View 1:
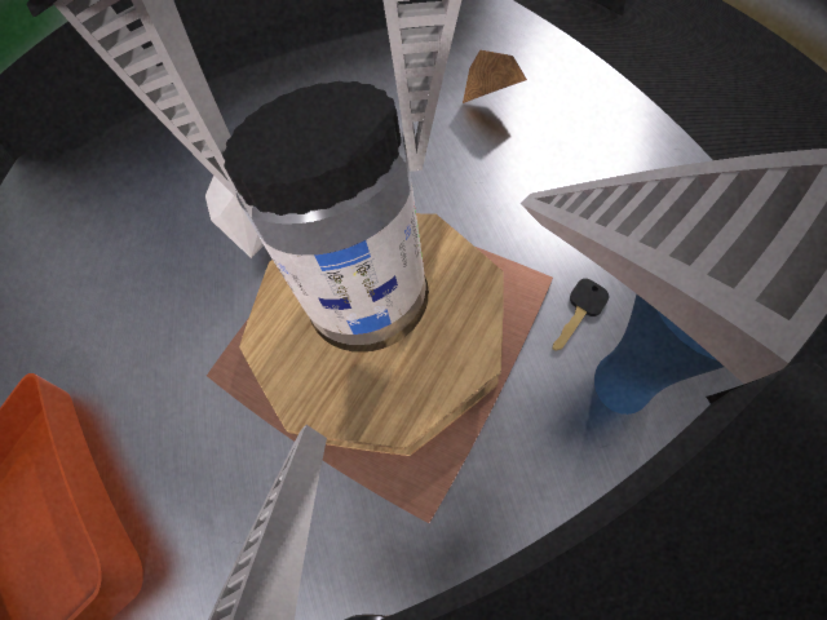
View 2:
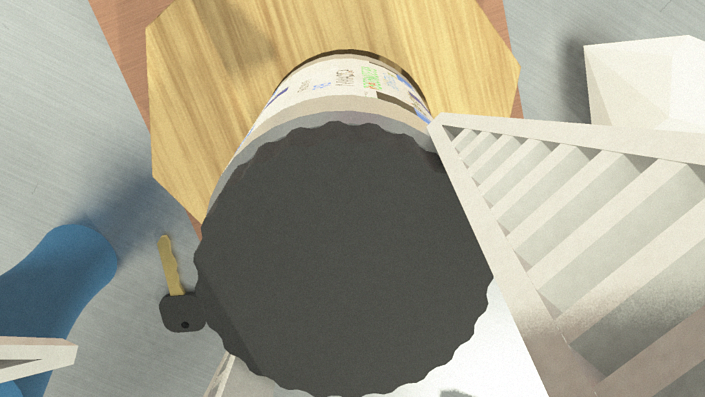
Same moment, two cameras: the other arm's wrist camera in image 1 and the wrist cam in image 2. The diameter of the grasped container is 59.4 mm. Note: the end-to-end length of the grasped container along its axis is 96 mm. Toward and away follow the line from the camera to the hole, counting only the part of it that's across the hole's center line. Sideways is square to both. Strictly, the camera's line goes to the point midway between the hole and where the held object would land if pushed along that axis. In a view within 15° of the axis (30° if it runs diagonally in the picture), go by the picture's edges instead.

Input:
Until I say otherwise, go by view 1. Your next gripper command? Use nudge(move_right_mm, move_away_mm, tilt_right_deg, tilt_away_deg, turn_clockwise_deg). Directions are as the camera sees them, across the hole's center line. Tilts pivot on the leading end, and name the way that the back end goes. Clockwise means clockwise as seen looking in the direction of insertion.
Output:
nudge(0.1, 0.8, 0, 0, 0)
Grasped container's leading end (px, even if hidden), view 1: (365, 291)
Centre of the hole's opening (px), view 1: (366, 295)
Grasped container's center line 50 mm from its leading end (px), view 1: (340, 222)
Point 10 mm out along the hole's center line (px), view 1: (362, 284)
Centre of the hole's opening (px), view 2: (348, 136)
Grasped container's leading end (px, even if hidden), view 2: (346, 138)
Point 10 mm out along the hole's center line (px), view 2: (348, 144)
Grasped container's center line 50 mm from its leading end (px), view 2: (345, 191)
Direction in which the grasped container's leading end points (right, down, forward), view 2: [-0.01, -0.39, 0.92]
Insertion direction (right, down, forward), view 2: [0.00, -0.39, 0.92]
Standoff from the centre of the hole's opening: 4.8 mm
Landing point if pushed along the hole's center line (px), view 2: (346, 135)
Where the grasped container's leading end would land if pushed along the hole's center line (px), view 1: (367, 296)
